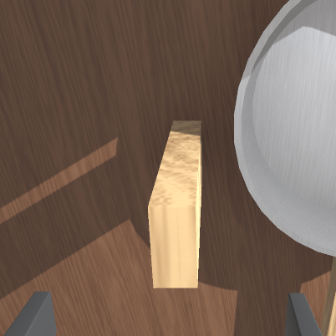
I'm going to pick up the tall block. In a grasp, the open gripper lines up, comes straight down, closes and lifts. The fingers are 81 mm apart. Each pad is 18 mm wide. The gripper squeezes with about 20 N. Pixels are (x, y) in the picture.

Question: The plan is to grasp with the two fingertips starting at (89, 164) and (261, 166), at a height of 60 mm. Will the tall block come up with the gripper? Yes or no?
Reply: Yes
